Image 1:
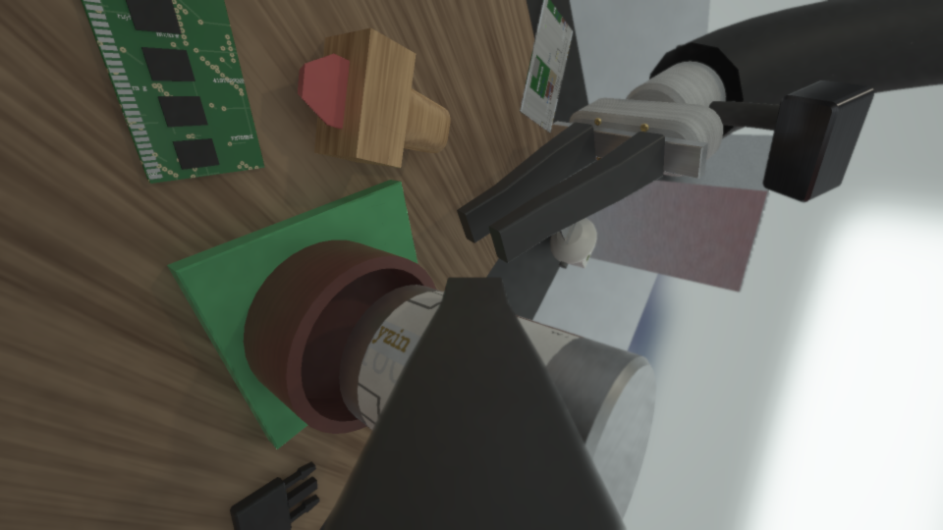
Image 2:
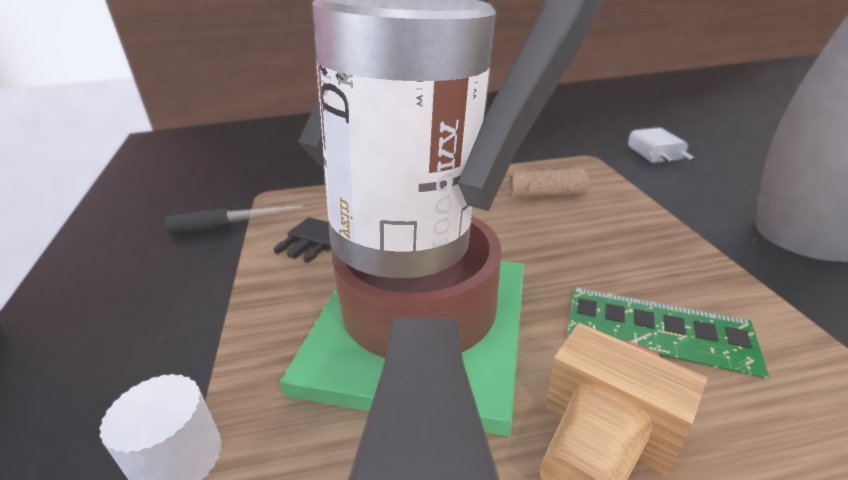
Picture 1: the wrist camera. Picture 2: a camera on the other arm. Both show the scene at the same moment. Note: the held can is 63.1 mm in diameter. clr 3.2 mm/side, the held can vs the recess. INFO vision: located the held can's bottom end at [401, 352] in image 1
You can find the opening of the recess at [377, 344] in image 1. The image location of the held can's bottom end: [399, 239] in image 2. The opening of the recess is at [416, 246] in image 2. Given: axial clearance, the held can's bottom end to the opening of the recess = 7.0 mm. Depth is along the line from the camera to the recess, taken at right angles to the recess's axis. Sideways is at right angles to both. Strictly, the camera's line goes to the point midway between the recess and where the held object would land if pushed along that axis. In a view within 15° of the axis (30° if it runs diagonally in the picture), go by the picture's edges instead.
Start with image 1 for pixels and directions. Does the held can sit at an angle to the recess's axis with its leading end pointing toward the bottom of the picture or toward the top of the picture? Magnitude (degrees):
1° down

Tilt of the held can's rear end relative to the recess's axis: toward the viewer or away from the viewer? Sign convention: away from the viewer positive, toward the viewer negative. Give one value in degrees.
-4

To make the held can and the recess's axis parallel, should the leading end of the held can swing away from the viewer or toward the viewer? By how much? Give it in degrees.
4° toward

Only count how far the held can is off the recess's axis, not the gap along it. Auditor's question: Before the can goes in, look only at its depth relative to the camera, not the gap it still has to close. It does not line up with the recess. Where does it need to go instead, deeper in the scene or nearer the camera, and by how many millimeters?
Nearer the camera, 8.5 mm
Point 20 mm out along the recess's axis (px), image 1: [408, 362]
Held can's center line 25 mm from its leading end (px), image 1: [440, 372]
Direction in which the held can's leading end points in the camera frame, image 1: [-0.76, -0.18, 0.63]
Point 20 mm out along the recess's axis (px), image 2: [414, 209]
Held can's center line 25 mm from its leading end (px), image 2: [401, 190]
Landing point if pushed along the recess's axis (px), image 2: [400, 252]
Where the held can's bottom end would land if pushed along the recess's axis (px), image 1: [391, 346]
